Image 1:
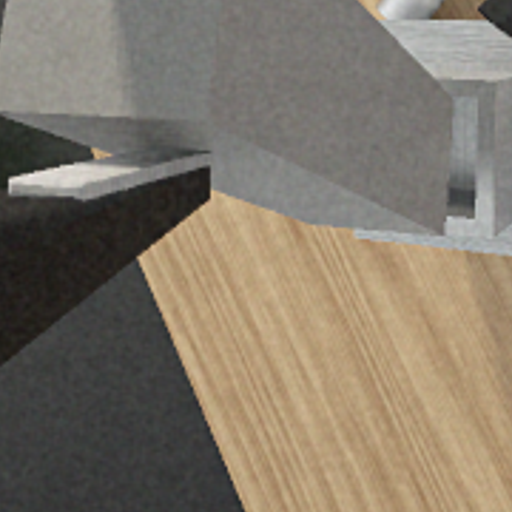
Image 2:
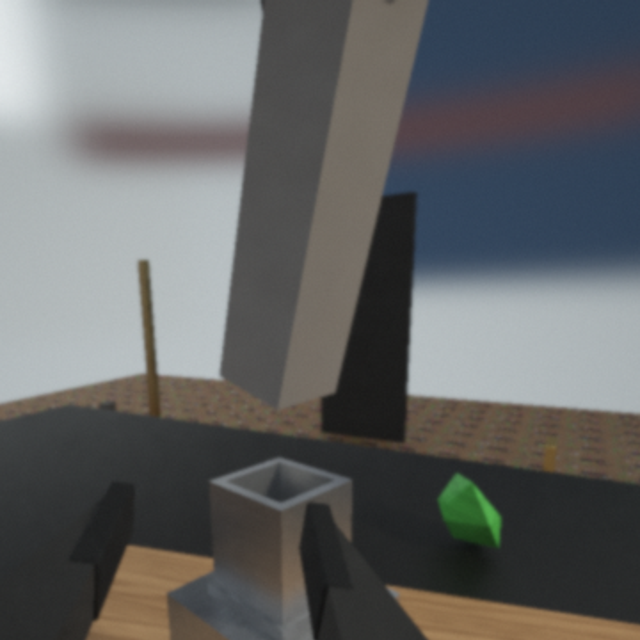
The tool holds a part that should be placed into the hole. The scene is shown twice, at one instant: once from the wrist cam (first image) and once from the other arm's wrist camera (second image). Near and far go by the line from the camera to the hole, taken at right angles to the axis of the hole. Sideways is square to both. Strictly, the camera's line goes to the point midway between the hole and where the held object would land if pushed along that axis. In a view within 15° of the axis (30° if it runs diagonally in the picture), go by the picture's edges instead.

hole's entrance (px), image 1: [417, 154]
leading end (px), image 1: [382, 162]
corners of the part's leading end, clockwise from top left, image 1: [325, 94], [454, 99], [444, 236], [312, 225]
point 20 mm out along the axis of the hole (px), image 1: [392, 163]
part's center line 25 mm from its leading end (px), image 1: [348, 141]
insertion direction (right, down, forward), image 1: [0.44, 0.00, 0.90]
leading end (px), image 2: [277, 384]
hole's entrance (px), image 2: [280, 480]
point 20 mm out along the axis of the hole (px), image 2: [279, 429]
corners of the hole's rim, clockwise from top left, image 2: [225, 481], [279, 462], [335, 480], [280, 503]
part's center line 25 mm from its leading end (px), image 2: [289, 314]
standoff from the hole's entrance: 37 mm
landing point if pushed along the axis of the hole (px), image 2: [278, 484]
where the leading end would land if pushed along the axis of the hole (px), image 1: [430, 144]

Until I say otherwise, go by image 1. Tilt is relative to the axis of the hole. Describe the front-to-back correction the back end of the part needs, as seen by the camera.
Leaning away from the camera

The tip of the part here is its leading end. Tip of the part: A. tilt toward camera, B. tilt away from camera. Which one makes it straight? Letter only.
A

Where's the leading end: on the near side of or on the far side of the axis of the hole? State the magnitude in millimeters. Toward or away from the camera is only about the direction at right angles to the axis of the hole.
4 mm to the near side

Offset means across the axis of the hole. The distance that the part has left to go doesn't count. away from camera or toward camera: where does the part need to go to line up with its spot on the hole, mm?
away from camera, 4 mm

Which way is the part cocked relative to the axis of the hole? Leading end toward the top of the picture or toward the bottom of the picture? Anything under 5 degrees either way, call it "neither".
down

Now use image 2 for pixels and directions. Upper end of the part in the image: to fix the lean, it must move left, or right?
left
